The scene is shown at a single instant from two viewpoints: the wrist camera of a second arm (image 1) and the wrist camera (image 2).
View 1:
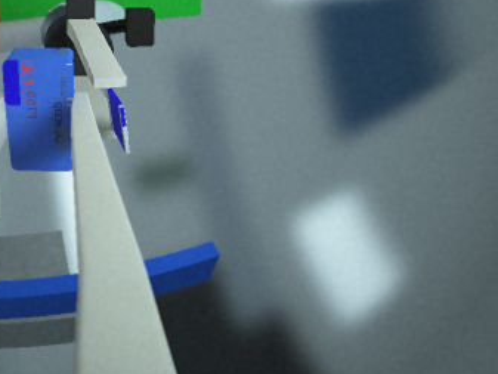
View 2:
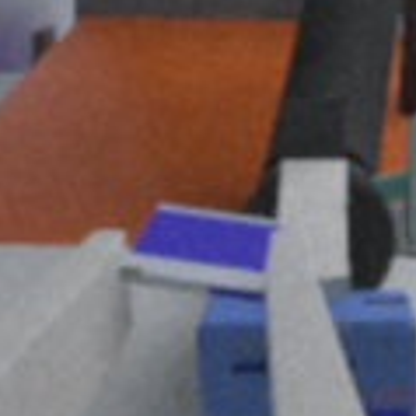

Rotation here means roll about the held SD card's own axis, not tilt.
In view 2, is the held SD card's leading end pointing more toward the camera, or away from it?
Away
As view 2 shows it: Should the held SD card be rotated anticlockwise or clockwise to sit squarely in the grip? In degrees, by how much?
8.9 degrees anticlockwise
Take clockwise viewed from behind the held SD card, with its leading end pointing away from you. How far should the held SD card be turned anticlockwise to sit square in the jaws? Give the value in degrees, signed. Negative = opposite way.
+8.9
